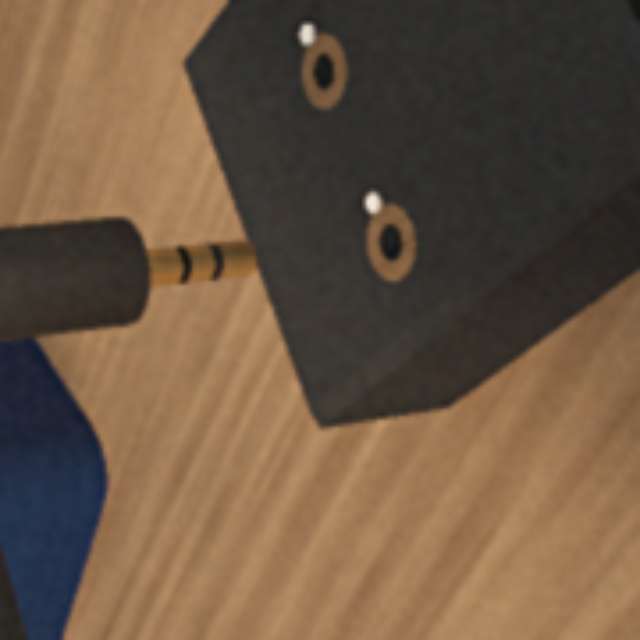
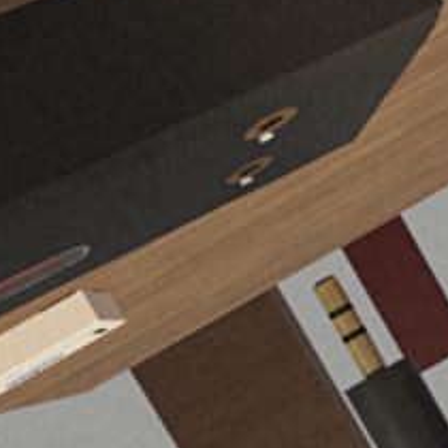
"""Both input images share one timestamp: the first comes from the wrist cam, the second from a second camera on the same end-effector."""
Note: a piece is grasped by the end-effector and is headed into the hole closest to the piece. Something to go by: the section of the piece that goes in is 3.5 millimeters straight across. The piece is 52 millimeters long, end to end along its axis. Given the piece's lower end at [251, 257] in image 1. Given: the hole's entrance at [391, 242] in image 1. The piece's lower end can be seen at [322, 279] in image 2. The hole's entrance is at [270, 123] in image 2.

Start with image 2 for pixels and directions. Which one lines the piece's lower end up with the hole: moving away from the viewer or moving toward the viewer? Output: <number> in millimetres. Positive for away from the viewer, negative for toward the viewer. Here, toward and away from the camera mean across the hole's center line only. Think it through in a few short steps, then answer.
Image 2: tip at [322, 279], hole at [270, 123]
Image 1: tip at [251, 257], hole at [391, 242]
Let g be the gap along the axis, d the offset away from image 2's camera, and s the offset to the right in image 2
s ≈ -4.3 mm
In image 2 it looks 19.8 mm out along the axis: 0.98 g + 0.22 d = 19.8
In image 1 it looks 0.0 mm across the axis (down is positive): -0.74 d + 0.67 s = 0.0
Solving: g = 21.1 mm, d = -3.9 mm
So: 3.9

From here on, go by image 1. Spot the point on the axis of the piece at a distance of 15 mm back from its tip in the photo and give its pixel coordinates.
[113, 272]

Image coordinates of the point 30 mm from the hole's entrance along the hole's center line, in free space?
[139, 269]

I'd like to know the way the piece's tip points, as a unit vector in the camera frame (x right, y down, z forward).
[0.89, -0.14, 0.43]

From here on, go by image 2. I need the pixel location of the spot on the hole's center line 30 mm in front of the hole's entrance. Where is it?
[385, 323]

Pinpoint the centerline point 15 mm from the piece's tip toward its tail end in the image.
[380, 379]

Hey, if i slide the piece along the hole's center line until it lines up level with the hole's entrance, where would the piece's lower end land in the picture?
[238, 133]

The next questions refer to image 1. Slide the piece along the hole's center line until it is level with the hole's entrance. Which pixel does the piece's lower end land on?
[427, 238]

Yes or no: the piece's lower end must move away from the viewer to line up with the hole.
yes

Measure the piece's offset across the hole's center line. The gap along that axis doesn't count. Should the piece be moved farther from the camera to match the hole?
Yes
